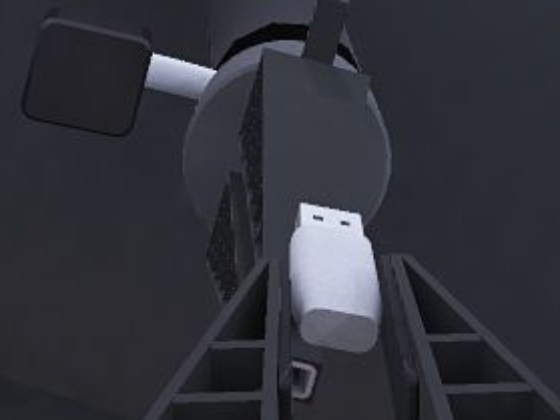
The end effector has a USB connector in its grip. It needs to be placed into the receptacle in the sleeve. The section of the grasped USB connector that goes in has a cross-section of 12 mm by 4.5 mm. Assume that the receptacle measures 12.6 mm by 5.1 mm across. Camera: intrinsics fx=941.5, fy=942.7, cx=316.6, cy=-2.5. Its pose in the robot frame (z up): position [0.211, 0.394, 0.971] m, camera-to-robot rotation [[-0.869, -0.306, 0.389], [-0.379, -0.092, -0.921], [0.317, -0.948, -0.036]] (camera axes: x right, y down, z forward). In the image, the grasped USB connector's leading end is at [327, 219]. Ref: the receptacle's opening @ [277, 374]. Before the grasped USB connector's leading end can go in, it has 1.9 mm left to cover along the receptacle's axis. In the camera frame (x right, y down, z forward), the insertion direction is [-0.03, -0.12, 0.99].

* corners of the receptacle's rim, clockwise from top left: [250, 355], [311, 370], [304, 394], [243, 378]
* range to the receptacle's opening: 20.2 cm
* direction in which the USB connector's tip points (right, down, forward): [-0.03, -0.19, 0.98]
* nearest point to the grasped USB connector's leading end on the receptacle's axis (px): [277, 379]
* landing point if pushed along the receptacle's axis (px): [327, 215]
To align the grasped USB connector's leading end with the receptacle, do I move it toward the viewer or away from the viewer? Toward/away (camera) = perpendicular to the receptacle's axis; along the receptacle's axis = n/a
away
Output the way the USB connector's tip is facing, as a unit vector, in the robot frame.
[0.47, -0.87, 0.13]
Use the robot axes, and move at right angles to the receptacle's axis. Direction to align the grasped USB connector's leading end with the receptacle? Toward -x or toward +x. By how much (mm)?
0.0 mm
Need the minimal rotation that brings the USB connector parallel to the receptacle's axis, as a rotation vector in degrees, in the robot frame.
[4, 2, -1]
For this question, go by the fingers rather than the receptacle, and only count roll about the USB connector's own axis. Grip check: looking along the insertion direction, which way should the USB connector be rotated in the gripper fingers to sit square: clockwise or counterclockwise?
Counterclockwise
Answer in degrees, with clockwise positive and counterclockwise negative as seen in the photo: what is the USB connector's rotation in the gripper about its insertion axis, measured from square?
+13.4°
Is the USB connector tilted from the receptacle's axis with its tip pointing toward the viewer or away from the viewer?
toward
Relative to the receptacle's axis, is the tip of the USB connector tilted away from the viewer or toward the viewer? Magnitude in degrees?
4.2° toward
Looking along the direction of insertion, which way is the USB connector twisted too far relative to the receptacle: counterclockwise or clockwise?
counterclockwise
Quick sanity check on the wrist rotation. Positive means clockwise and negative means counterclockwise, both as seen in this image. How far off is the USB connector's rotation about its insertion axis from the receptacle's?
-3.4°
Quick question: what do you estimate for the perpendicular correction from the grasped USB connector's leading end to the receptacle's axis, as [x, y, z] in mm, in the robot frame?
[0.0, -2.5, -34.0]
